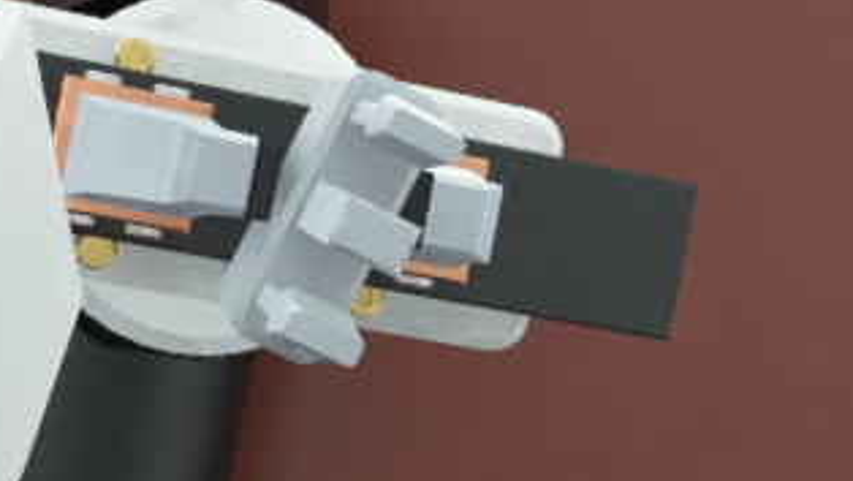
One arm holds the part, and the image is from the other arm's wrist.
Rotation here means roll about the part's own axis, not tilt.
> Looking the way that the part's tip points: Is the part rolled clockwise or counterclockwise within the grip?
counterclockwise

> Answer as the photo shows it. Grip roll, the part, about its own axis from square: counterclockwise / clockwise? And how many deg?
16 deg clockwise

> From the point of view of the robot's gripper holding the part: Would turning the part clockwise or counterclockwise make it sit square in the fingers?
clockwise
